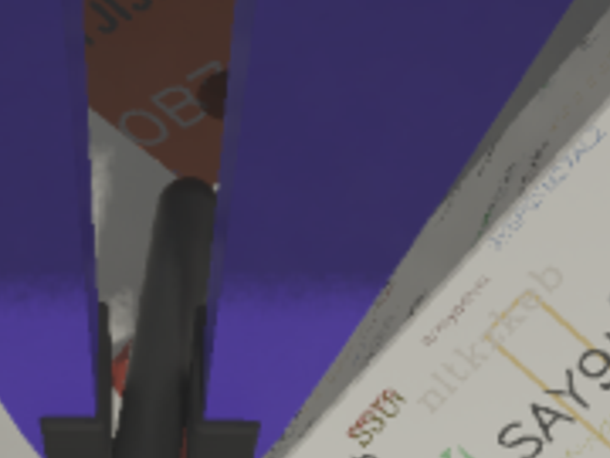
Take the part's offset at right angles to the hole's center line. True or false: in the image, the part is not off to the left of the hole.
False
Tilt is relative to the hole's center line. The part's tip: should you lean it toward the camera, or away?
away
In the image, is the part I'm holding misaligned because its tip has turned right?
Yes
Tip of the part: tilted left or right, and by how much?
Right by 8.9°
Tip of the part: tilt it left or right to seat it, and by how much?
Left by 8.9°
